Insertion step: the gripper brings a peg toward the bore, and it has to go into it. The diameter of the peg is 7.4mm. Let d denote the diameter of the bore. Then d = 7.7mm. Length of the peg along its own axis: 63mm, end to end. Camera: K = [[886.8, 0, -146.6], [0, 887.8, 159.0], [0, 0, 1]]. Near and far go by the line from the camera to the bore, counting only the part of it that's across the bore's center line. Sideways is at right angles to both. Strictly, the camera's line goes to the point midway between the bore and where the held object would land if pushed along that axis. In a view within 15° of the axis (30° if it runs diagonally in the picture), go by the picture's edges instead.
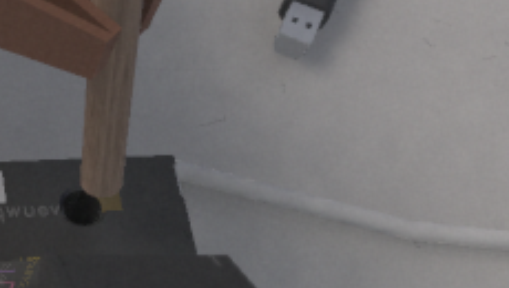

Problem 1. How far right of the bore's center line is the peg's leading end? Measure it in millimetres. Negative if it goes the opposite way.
1.5
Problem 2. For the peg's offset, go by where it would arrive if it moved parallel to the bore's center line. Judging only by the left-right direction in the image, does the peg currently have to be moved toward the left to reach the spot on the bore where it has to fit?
Yes
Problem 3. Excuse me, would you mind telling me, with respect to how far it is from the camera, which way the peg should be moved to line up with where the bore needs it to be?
Farther from the camera
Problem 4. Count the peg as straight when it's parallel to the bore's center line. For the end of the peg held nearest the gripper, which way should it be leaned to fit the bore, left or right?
right
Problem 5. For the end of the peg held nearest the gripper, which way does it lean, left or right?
left
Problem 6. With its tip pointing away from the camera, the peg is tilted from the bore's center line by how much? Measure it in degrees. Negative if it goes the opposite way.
-7.2
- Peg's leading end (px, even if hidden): (101, 185)
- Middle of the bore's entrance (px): (83, 206)
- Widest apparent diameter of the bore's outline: 40 px
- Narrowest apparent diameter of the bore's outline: 34 px
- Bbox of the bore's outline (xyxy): [63, 188, 102, 223]
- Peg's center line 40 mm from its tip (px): (115, 16)
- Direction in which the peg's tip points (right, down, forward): [0.15, 0.66, 0.74]
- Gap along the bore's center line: 12.0 mm
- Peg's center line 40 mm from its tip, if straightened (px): (159, 54)
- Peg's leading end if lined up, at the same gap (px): (95, 176)
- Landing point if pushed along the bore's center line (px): (88, 214)
